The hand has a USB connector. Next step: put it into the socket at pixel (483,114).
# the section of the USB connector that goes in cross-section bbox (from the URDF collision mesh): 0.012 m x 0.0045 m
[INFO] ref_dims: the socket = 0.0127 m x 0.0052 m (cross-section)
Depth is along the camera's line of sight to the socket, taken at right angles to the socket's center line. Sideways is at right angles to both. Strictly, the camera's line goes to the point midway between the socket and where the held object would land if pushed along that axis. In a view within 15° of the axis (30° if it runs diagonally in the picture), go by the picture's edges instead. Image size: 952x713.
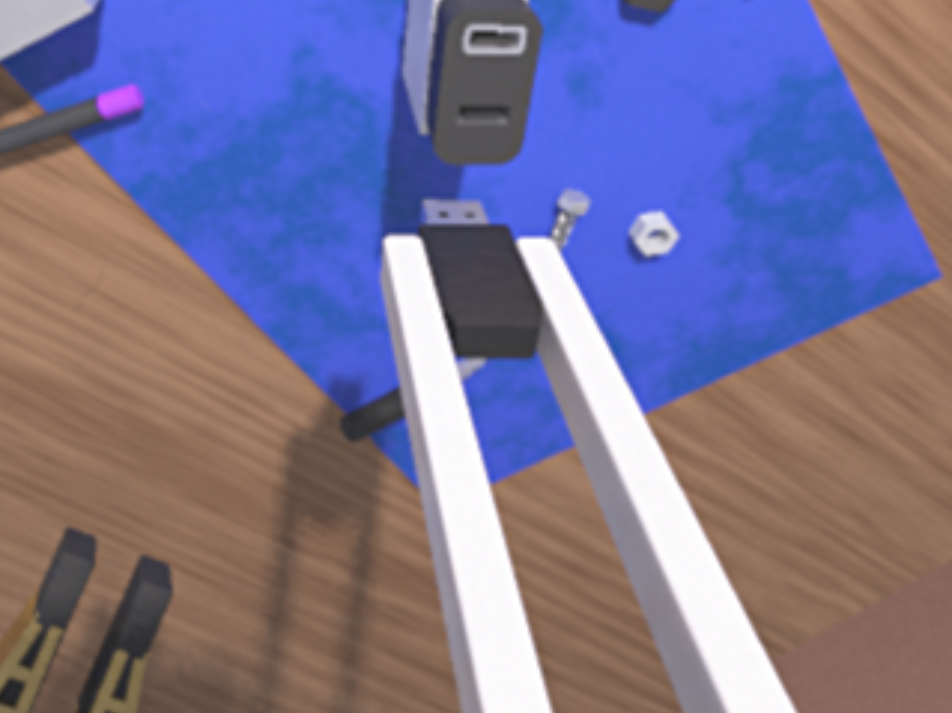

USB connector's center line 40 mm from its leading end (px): (494, 337)
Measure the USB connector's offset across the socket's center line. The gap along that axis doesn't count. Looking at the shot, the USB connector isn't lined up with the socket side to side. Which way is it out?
Left
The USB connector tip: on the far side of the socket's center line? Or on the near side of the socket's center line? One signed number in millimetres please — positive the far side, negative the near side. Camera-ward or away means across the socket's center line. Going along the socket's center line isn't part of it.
-7.2
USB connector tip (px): (450, 209)
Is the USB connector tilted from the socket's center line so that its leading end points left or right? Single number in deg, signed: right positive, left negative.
-1
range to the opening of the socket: 22.5 cm
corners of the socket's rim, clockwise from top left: (459, 105), (510, 105), (507, 124), (457, 123)
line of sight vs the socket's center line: 30°
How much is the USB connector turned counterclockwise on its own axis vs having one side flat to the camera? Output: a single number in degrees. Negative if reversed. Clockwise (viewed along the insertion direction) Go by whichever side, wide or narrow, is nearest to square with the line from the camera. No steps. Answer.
-22
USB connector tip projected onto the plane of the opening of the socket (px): (420, 111)
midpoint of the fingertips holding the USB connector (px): (465, 260)
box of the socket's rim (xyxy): [457, 105, 510, 124]
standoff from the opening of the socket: 45.1 mm
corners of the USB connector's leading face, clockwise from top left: (422, 199), (480, 200), (477, 218), (420, 218)
